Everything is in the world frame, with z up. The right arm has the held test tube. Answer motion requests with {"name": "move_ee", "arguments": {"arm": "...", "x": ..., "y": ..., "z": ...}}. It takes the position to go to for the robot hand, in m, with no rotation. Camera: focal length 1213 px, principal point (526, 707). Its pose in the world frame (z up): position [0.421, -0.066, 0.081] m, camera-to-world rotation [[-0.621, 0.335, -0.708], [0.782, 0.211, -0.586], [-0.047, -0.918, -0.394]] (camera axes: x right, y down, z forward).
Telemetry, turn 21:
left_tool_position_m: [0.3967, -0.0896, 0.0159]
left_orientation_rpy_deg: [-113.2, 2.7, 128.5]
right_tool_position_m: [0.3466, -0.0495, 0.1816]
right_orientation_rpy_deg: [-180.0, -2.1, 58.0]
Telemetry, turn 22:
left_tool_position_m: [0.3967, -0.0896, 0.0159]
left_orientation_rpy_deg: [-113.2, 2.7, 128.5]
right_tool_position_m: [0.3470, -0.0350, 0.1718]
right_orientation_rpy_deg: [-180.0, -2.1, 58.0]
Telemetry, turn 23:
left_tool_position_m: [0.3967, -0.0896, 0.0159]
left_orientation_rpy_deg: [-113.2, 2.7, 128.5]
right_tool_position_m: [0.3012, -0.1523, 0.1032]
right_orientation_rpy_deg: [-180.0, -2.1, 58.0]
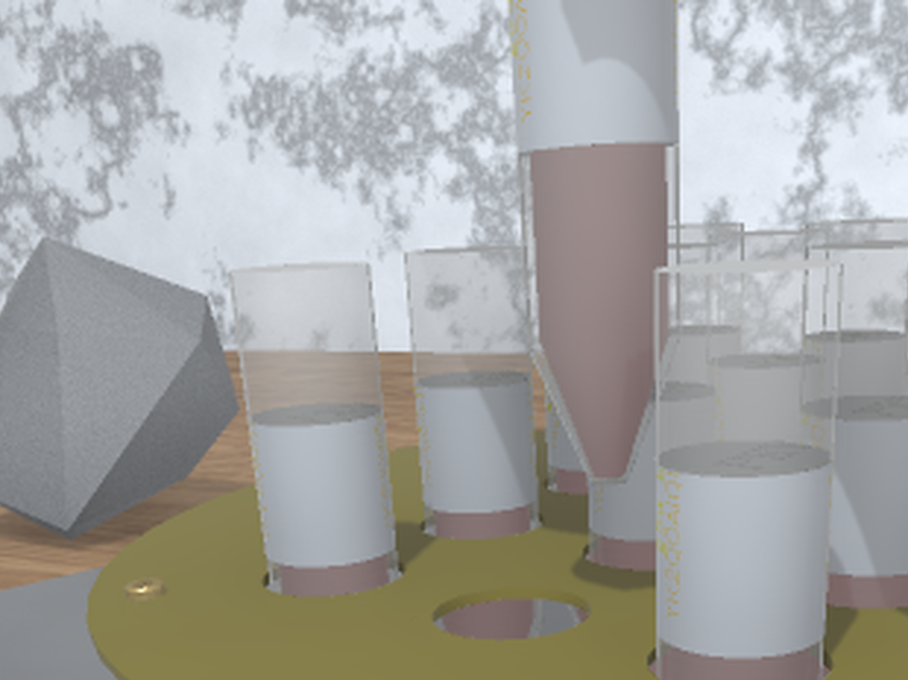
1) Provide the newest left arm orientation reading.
[-113.2, 2.7, 128.5]

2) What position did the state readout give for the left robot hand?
[0.3967, -0.0896, 0.0159]

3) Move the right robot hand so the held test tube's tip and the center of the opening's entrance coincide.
{"name": "move_ee", "arguments": {"arm": "right", "x": 0.3111, "y": -0.1605, "z": 0.0881}}
